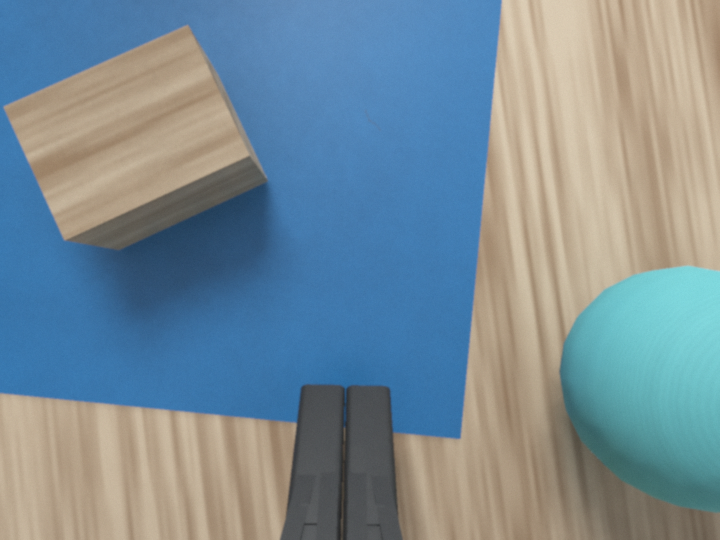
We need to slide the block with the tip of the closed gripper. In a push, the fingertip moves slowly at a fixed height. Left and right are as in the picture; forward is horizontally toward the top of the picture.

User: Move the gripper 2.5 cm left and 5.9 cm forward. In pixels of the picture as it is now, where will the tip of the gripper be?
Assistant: [233, 144]

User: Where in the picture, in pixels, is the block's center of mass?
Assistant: [150, 147]

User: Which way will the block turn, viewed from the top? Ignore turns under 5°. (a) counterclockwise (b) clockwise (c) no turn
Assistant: a
